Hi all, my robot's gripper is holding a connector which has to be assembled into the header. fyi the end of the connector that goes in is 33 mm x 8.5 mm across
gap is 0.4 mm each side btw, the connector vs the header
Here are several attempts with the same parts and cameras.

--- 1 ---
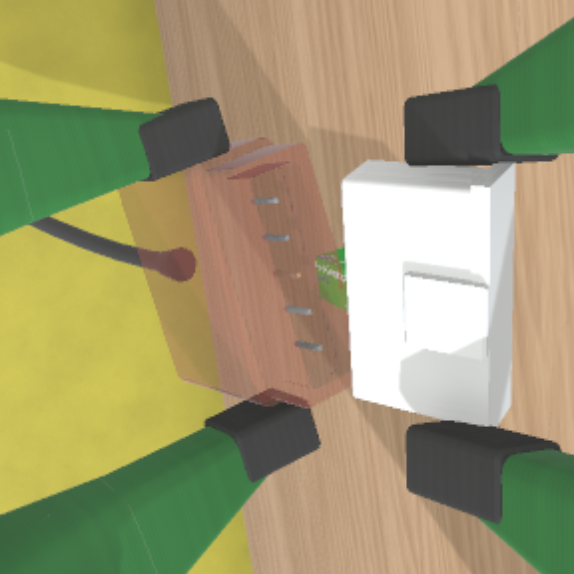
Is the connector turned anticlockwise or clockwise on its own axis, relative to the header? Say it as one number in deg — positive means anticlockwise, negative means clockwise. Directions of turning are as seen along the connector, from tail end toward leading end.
0.3

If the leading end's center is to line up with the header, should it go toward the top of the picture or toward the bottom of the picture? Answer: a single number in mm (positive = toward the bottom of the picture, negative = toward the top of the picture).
-0.1

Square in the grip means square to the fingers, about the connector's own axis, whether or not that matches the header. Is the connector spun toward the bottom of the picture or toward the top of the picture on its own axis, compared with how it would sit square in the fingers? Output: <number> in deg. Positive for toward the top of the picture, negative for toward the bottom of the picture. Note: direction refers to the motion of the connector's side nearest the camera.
-21.1

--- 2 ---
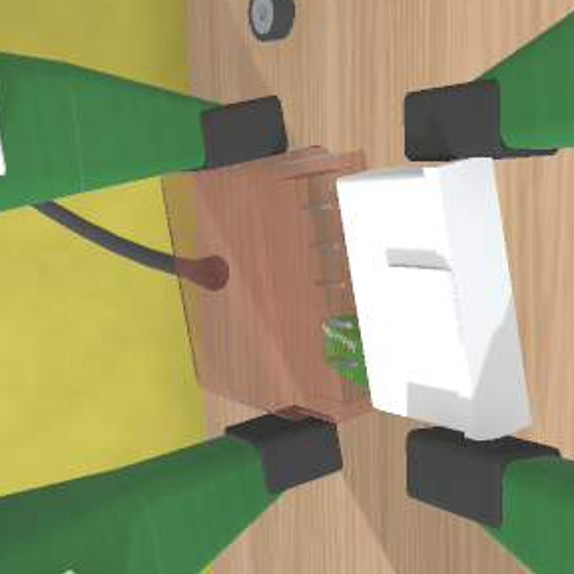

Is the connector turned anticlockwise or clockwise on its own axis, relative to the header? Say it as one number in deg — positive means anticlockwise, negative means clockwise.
0.0

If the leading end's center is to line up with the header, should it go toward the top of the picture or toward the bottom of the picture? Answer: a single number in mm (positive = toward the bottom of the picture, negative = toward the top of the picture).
0.1

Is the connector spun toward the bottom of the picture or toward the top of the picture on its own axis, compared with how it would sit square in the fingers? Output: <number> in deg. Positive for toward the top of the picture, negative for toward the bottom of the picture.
-11.3

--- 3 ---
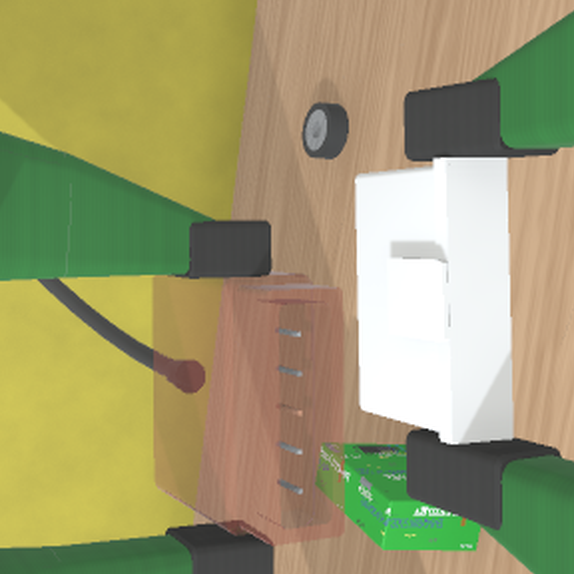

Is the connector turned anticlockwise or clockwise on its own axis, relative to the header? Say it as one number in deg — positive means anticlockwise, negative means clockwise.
0.0

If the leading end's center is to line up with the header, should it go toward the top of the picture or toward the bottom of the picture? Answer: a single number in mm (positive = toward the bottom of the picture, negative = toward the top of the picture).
20.0

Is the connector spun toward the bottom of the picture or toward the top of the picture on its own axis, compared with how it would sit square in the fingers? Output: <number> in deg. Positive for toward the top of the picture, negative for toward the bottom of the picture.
0.0

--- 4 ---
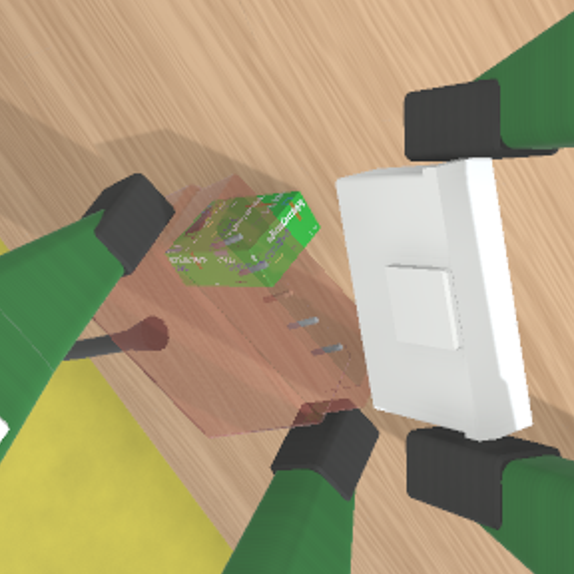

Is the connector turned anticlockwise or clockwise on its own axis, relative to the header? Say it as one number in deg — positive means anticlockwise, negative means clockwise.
-31.4

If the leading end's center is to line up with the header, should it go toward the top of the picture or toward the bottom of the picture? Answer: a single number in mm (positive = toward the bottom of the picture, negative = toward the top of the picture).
-2.9

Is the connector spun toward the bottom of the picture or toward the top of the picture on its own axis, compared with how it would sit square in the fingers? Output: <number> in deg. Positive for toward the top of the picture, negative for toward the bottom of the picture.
-11.5

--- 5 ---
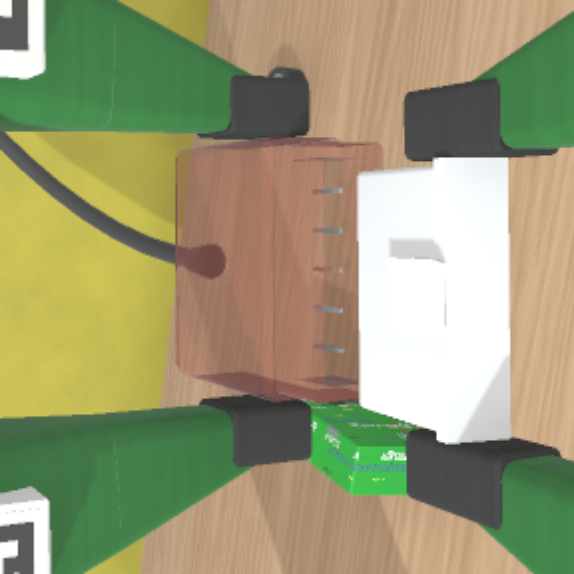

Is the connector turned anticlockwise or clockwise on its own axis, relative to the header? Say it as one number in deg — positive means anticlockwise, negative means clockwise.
0.0

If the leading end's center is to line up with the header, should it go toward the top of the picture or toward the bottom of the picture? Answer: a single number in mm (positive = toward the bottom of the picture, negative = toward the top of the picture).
-2.1

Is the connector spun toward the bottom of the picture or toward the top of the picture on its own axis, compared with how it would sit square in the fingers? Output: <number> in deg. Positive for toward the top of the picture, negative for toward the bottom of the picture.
0.0

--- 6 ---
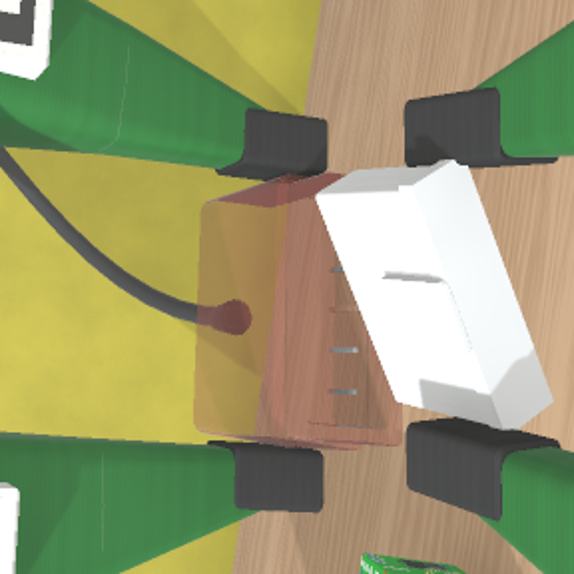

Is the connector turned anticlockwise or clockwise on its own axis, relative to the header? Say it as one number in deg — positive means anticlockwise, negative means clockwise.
33.4

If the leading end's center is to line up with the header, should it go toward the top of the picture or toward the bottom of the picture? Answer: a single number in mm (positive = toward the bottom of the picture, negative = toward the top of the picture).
2.6

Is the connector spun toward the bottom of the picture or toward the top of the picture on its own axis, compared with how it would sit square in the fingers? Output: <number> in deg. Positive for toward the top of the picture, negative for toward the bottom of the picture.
-25.7
